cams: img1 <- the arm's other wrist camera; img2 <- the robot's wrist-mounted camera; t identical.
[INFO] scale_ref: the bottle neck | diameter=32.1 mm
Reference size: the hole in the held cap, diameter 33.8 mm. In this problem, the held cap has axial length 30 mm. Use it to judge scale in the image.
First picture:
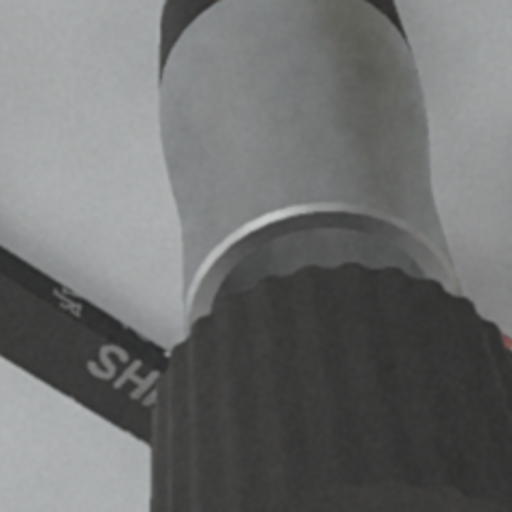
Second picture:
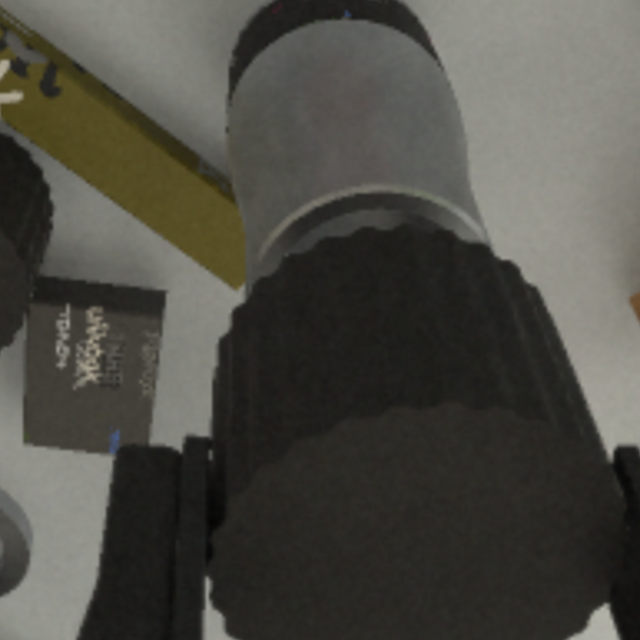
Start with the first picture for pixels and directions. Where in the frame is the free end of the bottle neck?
(323, 325)

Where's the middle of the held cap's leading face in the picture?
(338, 417)

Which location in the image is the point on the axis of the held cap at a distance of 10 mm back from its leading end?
(349, 487)

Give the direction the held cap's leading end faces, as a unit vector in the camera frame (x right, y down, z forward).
[0.00, -0.42, 0.91]

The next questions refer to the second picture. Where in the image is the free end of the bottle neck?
(375, 304)

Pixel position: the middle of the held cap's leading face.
(388, 379)

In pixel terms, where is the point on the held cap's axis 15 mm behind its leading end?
(403, 466)

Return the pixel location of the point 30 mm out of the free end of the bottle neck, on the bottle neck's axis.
(403, 463)

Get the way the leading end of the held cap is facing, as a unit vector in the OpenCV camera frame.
[-0.03, -0.52, 0.86]

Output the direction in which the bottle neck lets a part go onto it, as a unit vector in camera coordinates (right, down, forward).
[-0.03, -0.52, 0.86]

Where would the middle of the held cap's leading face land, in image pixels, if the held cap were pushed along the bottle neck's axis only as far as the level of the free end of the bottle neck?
(375, 304)

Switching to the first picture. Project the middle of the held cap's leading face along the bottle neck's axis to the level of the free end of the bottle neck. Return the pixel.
(323, 325)
